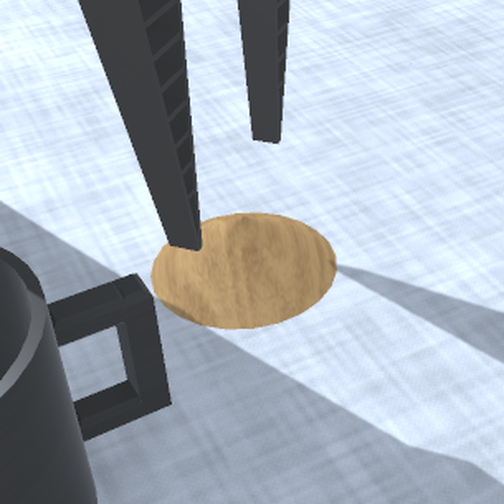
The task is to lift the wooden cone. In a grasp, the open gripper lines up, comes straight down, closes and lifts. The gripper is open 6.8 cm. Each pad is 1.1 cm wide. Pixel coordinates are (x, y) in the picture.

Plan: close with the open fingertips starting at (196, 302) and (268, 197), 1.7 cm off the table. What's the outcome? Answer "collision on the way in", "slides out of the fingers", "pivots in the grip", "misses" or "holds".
slides out of the fingers
